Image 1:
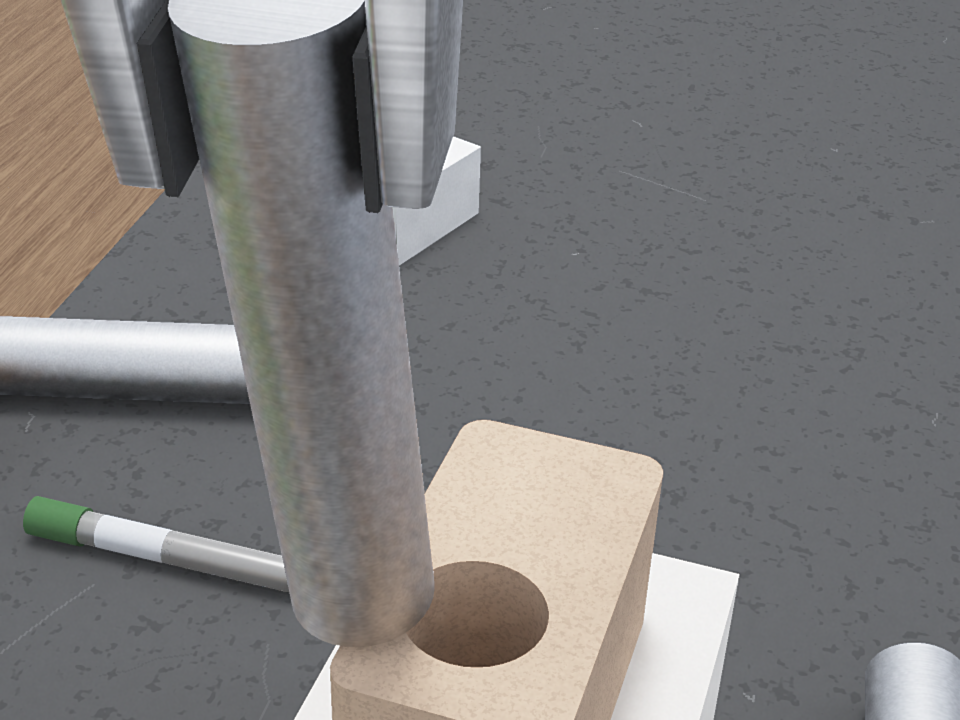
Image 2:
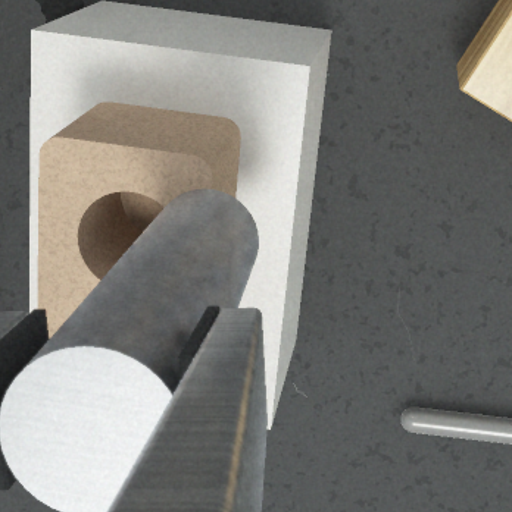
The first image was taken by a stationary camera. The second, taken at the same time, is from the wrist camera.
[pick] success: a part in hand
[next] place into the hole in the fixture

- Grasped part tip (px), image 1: [363, 590]
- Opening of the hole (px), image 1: [474, 612]
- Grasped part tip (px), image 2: [206, 240]
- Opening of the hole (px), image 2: [129, 242]
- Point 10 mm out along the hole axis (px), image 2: [116, 259]
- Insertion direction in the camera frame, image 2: [0.10, -0.37, 0.92]
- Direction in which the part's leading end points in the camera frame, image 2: [0.04, -0.27, 0.96]
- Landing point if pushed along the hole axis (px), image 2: [208, 236]
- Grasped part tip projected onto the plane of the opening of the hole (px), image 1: [363, 602]
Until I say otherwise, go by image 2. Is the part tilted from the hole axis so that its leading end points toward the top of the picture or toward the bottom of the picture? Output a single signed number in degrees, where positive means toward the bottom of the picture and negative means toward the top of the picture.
6.0
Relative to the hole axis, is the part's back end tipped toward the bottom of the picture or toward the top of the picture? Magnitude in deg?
Up, 6.0°
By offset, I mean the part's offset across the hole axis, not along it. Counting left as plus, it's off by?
-17 mm
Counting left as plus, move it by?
17 mm
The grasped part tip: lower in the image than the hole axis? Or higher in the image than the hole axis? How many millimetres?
Higher, 2 mm
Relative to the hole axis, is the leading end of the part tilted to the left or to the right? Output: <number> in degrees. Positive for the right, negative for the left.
-3.7
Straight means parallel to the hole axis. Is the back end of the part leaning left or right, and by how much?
Right, 3.7°
